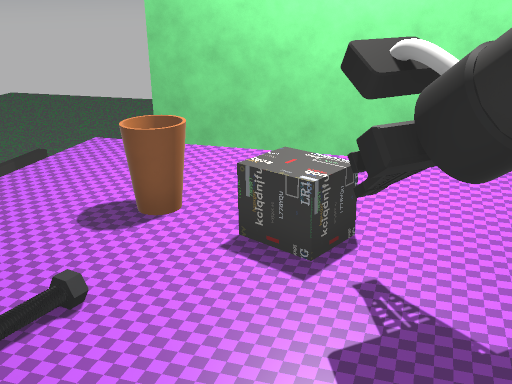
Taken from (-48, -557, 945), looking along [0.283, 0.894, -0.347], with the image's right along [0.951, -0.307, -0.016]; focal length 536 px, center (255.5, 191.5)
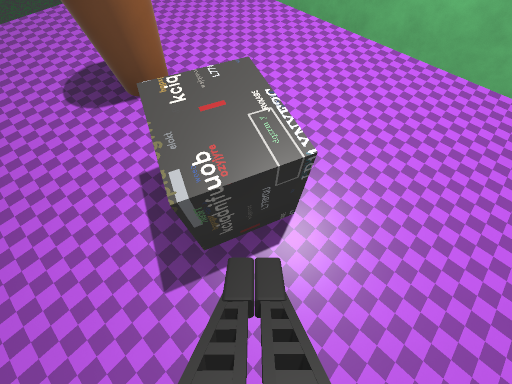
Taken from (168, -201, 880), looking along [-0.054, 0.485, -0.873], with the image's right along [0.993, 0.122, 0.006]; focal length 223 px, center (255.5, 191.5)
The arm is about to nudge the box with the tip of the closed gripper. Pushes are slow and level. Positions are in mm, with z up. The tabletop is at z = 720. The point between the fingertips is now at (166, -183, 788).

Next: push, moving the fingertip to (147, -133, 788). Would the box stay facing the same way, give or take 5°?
Yes
